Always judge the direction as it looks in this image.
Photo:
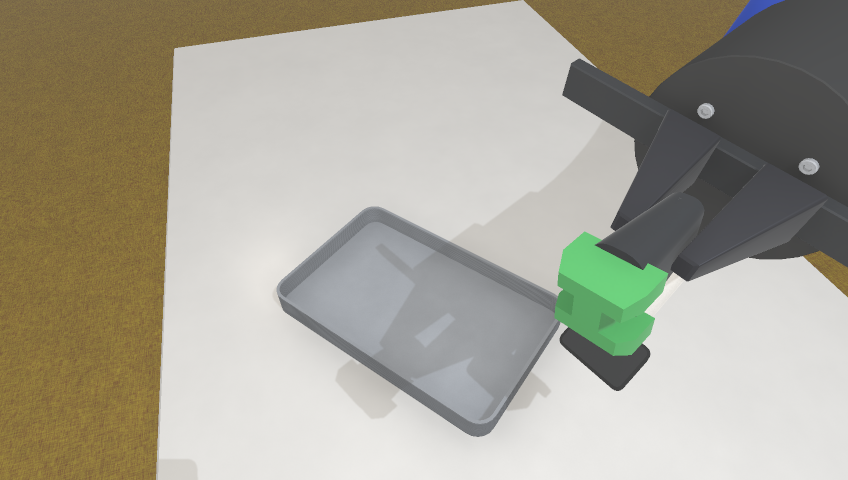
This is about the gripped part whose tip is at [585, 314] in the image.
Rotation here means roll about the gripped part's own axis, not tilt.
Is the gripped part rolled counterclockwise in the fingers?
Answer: Yes

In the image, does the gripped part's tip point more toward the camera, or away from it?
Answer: Toward

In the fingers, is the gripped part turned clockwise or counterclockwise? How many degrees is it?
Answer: Counterclockwise, 12.5°
